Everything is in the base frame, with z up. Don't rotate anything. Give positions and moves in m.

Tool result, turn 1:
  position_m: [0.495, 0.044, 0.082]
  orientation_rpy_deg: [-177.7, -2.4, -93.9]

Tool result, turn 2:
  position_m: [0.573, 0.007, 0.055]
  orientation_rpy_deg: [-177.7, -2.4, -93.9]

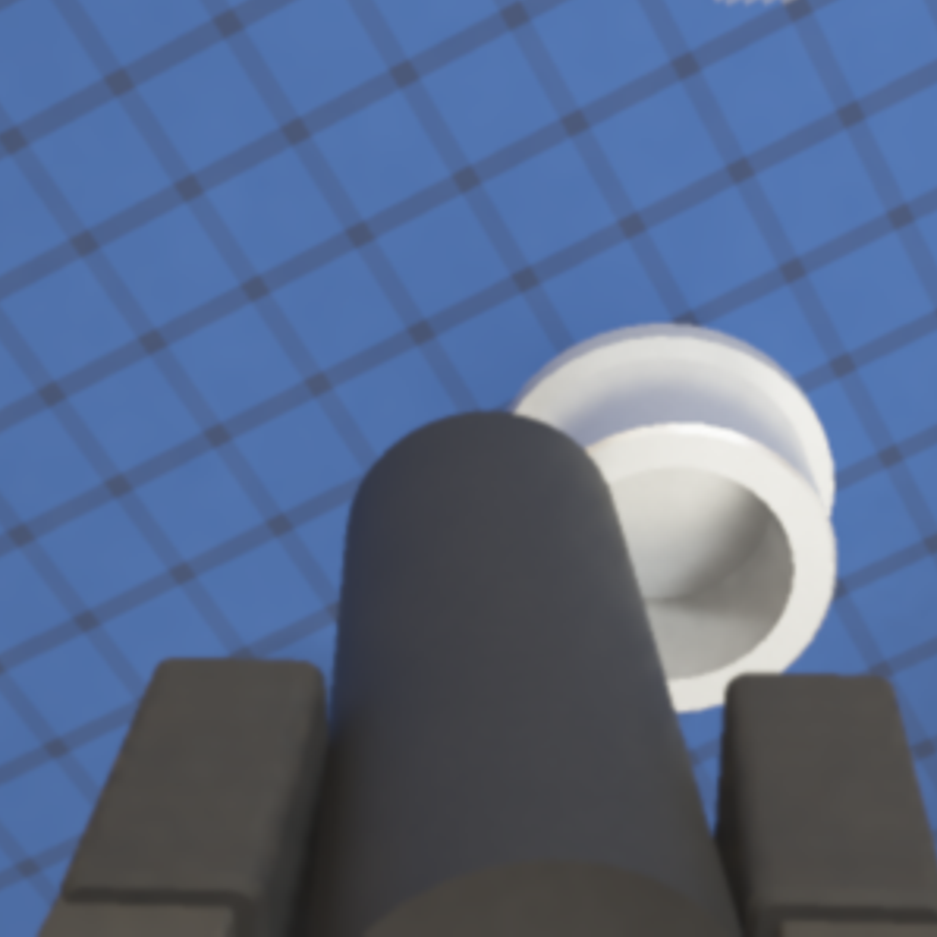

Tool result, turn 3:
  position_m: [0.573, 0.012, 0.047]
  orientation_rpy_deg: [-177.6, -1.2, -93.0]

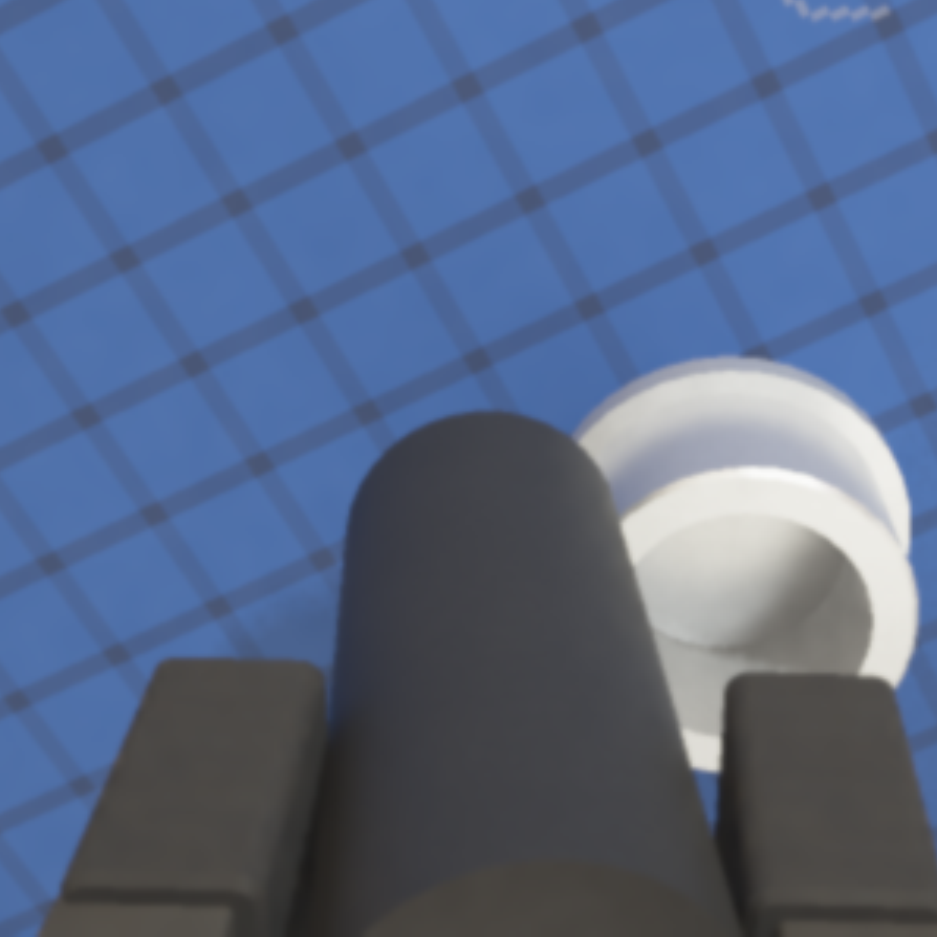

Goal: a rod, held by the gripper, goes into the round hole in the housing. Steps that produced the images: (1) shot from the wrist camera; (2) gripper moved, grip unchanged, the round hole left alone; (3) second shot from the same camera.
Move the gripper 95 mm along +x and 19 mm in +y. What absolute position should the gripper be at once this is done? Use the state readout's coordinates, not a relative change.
[0.668, 0.031, 0.047]
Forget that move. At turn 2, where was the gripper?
[0.573, 0.007, 0.055]
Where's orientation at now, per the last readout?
[-177.6, -1.2, -93.0]
